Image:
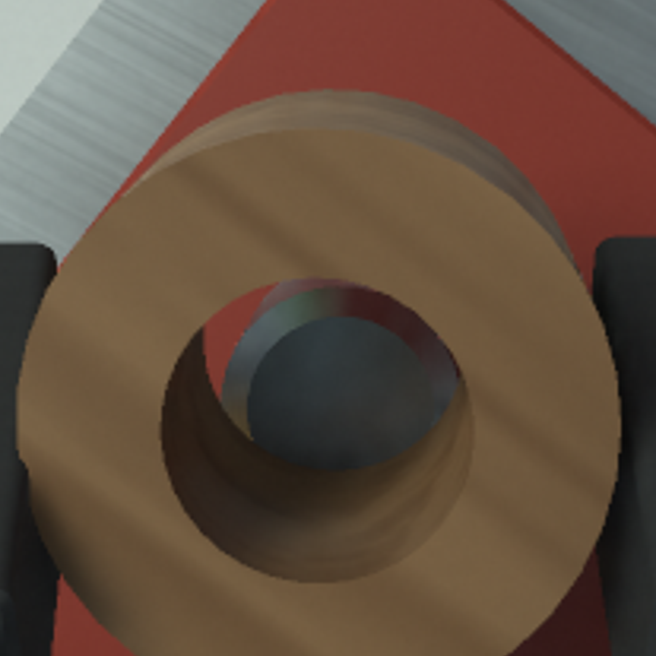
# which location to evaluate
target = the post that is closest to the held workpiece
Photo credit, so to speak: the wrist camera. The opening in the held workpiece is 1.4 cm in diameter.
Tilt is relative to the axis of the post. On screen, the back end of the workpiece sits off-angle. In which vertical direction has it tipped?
Down
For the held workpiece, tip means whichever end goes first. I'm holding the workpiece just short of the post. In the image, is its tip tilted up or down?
Up
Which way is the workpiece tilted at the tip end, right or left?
Right
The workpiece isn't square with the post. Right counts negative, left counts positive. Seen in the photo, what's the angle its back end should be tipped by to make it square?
-2°
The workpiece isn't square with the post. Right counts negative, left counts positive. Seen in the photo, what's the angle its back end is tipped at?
2°
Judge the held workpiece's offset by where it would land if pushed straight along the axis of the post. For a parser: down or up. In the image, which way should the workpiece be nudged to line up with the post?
down
